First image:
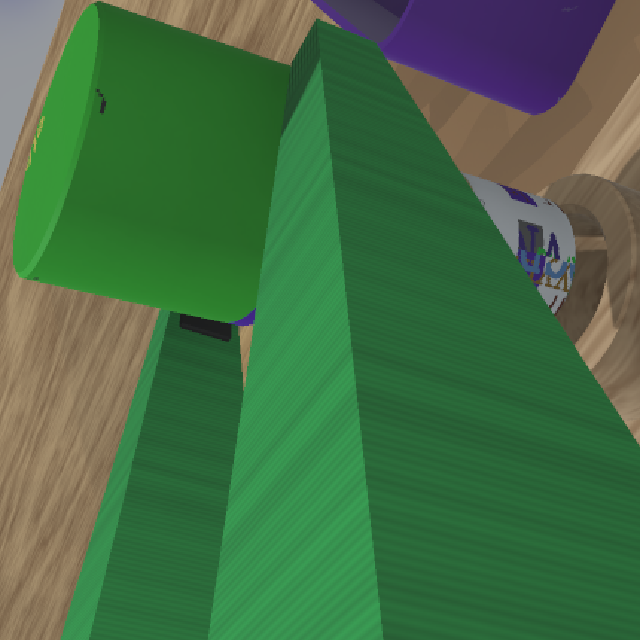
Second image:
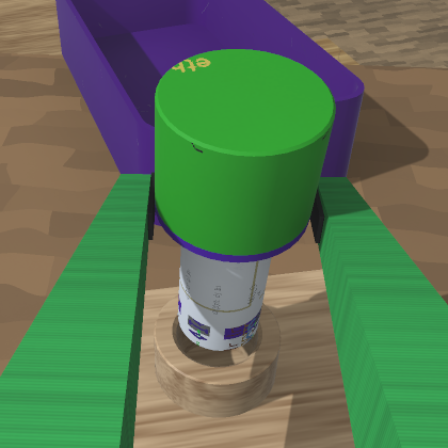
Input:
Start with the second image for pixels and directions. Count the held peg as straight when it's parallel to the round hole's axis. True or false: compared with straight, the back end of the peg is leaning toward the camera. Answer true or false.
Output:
true
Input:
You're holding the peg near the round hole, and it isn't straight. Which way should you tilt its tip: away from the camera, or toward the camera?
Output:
toward
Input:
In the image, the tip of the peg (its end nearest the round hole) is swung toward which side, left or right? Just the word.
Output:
left
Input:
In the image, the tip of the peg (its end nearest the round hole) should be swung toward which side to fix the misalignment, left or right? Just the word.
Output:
right
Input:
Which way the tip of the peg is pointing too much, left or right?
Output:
It points too much to the left.
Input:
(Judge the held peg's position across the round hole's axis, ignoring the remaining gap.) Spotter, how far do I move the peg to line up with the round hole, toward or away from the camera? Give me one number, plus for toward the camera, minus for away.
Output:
+1.1 mm
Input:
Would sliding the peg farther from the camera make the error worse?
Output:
Yes
